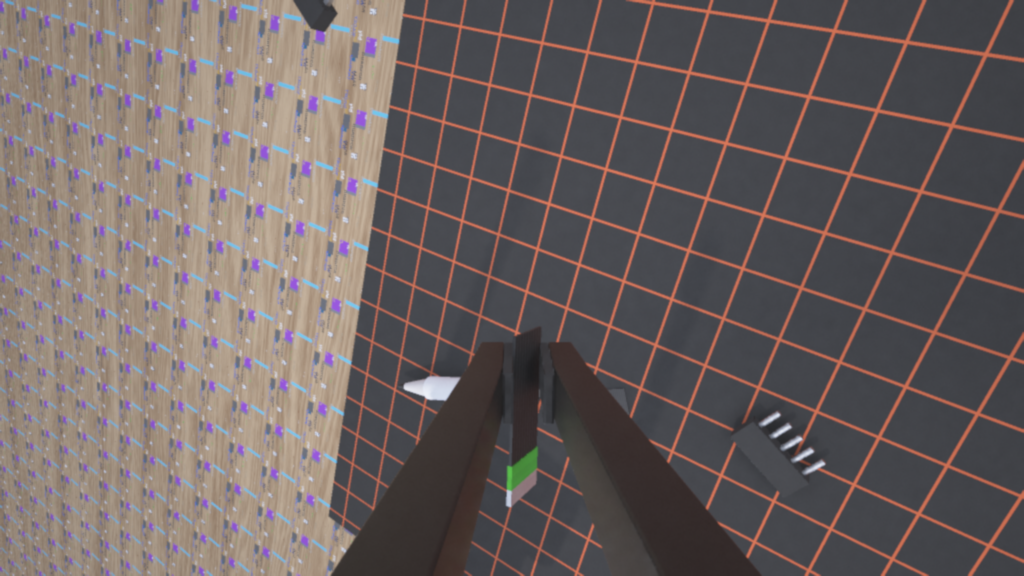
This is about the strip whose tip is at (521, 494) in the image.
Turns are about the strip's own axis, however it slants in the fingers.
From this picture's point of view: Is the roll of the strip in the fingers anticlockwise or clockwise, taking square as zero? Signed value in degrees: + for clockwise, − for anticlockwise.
29
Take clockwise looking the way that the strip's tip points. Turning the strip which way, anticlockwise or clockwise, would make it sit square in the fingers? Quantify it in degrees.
anticlockwise, 29°
